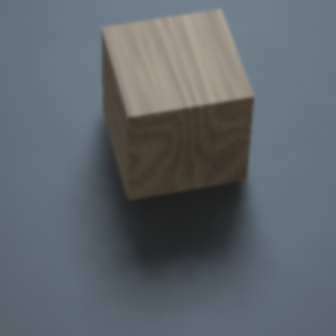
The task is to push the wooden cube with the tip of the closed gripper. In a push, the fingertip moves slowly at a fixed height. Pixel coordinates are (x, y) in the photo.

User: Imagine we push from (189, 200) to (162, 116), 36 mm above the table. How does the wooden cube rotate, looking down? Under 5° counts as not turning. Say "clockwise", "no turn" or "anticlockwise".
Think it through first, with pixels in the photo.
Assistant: In the photo, it goes mostly up.
The center of mass is at (174, 103). Projected to the push's height, it's at (175, 86).
The push's line passes left of the center of mass.
Pushing up, left of the center of mass, turns it clockwise.
Answer: clockwise
